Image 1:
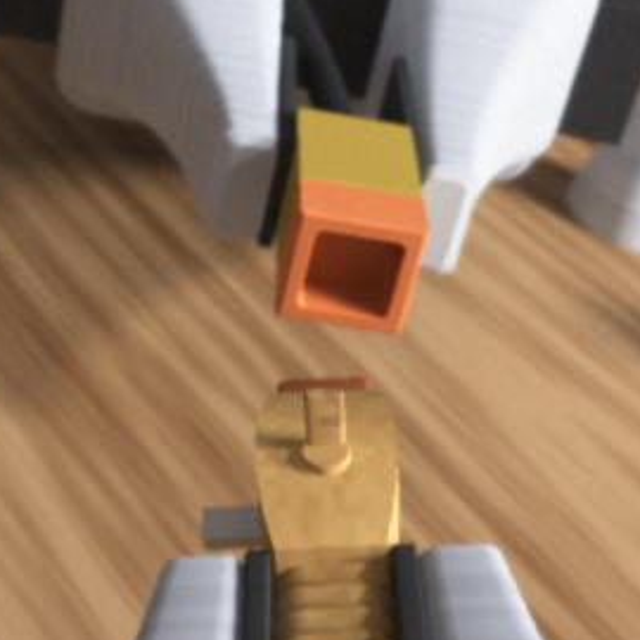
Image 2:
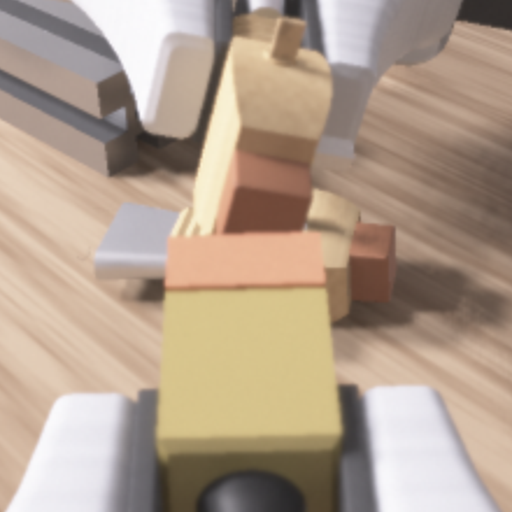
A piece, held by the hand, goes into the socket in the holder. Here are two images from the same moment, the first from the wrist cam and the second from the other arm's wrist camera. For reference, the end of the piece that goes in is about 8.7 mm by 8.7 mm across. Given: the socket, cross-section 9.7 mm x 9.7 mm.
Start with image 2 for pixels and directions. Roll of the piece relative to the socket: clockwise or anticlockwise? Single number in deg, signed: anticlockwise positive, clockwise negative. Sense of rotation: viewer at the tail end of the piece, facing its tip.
+14

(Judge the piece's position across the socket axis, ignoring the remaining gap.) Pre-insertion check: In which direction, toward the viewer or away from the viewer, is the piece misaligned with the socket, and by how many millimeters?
Away from the viewer, 5.3 mm

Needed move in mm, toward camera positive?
5.3 mm

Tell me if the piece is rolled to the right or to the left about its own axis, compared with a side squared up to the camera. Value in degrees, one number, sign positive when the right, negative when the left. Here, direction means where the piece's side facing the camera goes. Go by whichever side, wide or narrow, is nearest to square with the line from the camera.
+15

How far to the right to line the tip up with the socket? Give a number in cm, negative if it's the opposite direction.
-0.22

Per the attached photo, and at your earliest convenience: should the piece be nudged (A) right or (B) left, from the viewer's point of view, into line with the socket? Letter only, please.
B
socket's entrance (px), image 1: [351, 276]
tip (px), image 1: [324, 412]
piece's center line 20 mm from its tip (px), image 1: [331, 574]
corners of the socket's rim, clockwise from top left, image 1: [315, 230], [406, 245], [385, 320], [297, 305]
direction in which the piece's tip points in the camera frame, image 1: [-0.02, -0.45, 0.89]
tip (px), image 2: [264, 222]
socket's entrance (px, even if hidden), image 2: [245, 290]
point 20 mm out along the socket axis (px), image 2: [242, 160]
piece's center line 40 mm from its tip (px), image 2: [255, 29]
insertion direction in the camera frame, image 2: [0.01, 0.44, -0.90]
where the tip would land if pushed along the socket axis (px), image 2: [270, 332]
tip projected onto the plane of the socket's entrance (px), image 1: [320, 312]

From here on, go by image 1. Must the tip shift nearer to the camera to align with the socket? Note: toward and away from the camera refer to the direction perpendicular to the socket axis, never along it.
yes
